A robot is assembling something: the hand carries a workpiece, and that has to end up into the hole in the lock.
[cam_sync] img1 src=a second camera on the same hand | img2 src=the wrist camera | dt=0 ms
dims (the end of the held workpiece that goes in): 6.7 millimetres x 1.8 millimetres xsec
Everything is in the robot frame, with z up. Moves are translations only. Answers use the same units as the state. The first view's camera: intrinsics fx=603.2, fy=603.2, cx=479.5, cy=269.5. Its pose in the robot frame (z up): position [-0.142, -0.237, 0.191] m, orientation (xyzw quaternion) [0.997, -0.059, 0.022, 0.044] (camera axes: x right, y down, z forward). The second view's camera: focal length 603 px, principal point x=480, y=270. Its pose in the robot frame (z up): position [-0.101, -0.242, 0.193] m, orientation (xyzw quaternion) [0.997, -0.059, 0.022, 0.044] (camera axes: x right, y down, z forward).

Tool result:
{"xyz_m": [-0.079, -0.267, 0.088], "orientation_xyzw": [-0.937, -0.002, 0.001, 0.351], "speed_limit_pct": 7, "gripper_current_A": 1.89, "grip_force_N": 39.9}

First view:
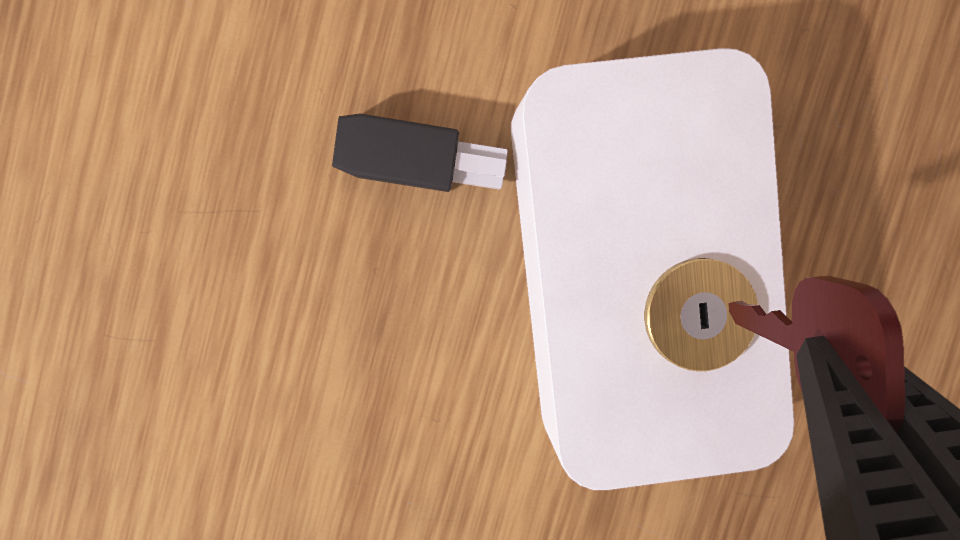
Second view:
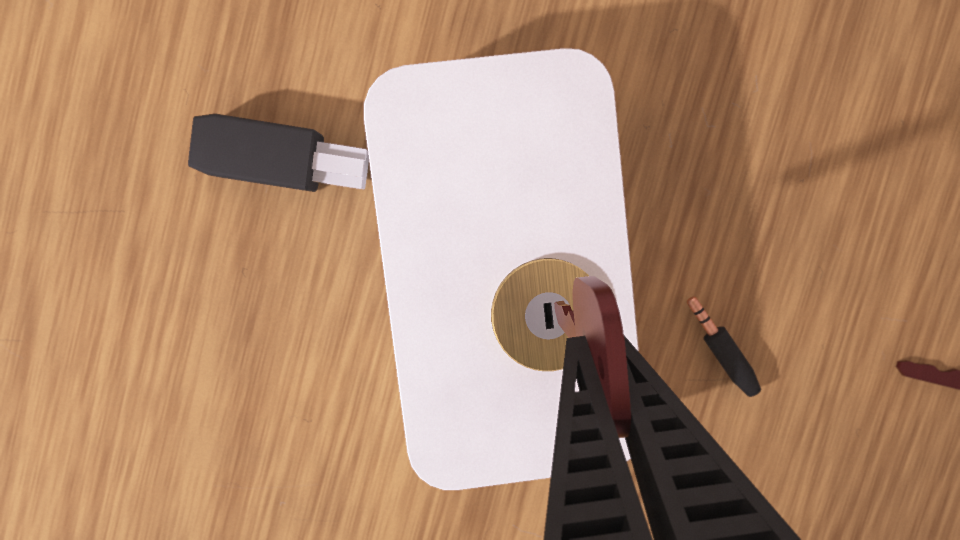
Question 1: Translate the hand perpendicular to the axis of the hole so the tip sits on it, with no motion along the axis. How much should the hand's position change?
[0.000, -0.005, 0.000]
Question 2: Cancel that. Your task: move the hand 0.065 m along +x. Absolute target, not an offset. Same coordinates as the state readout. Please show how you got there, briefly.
Now at [-0.079, -0.267, 0.088]
Move by [0.065, 0.000, 0.000]
x: -0.079 + 0.065 = -0.014
y: -0.267 + 0.000 = -0.267
z: 0.088 + 0.000 = 0.088
Answer: [-0.014, -0.267, 0.088]
